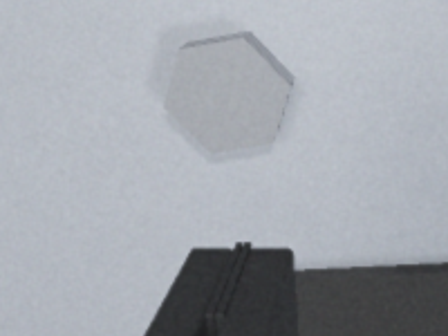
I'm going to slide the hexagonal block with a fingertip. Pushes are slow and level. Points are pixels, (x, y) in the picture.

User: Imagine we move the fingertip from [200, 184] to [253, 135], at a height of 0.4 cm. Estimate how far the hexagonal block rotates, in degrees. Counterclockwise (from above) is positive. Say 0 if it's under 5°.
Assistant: 24
